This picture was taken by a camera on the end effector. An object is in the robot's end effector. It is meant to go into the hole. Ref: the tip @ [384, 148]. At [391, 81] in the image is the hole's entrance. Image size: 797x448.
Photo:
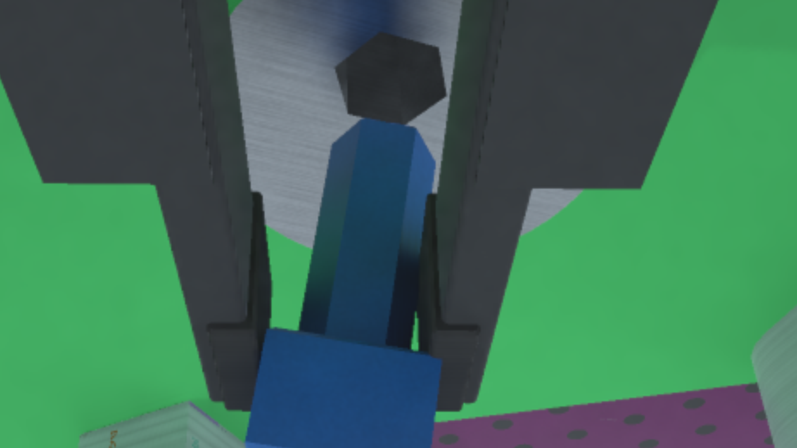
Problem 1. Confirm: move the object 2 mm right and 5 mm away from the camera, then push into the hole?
Not yet. That move goes the wrong way. Swing the object's back end 10° right and 7° toward the camera, pivoting on its tip. Twist it 12° clockwise, as seen from its back end. Move the object 2 mm right and 5 mm toward the camera. Then guide it straight in.
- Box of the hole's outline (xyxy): [336, 33, 446, 125]
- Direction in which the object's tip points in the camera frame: [0.13, -0.93, 0.35]

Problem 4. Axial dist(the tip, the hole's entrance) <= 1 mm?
No
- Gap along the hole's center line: 10 mm
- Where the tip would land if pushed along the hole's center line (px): [382, 107]
